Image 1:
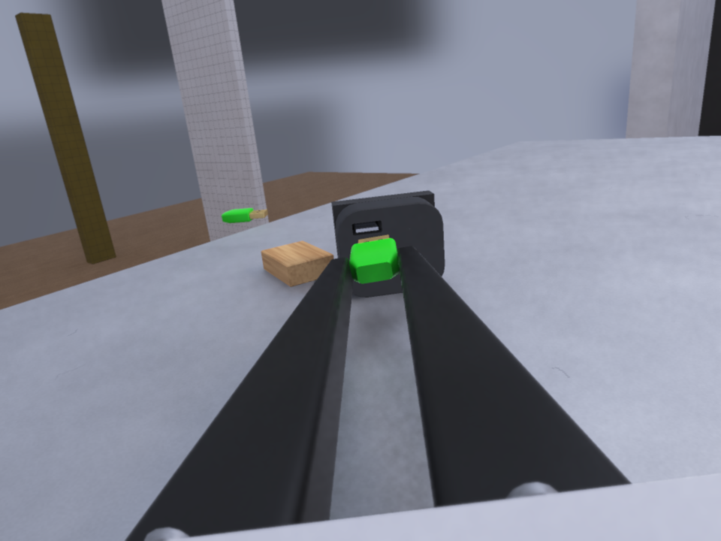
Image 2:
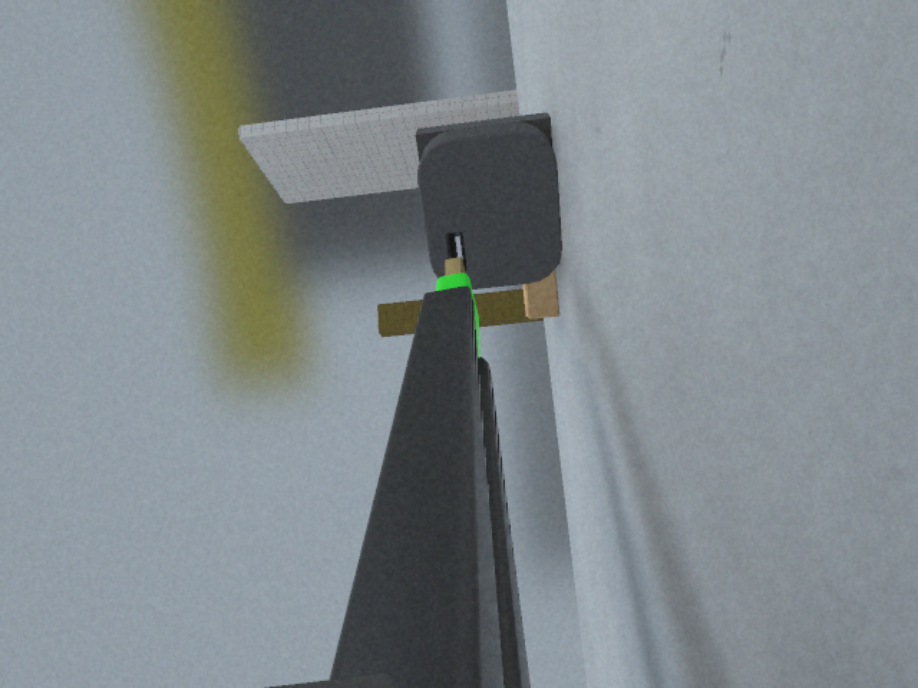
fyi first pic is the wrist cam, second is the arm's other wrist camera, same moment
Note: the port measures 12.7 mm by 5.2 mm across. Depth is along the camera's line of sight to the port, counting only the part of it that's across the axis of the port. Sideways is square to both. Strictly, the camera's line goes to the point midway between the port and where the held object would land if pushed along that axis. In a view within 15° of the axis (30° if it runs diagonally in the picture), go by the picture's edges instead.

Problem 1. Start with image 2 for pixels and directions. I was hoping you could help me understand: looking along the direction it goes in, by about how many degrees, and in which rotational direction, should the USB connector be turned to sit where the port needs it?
5° clockwise

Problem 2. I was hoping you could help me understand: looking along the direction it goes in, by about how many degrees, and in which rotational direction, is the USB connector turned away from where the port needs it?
5° counterclockwise

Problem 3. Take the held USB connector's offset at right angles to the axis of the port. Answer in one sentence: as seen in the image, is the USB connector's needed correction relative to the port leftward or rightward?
Its needed correction is leftward.

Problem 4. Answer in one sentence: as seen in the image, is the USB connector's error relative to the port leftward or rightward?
Its error is rightward.

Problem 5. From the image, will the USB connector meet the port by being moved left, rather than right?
Yes
